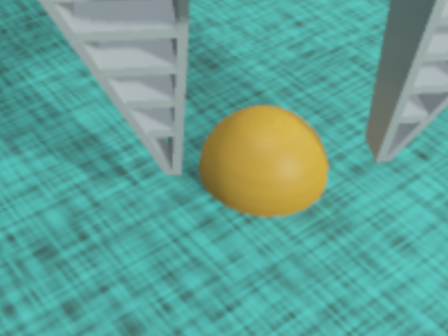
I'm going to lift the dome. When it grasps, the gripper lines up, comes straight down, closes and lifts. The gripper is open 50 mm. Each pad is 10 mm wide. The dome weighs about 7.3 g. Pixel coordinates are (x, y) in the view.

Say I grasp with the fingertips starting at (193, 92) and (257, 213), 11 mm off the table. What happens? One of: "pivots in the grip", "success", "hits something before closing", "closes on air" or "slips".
slips
